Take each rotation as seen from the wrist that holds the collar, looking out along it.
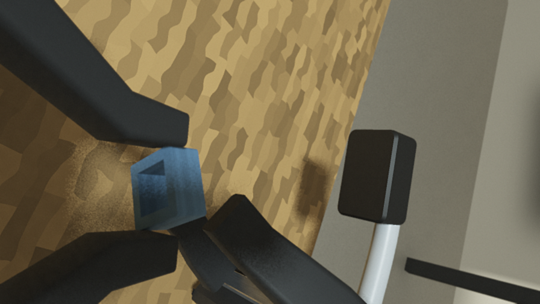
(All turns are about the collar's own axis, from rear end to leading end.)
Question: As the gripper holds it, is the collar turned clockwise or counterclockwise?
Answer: counterclockwise
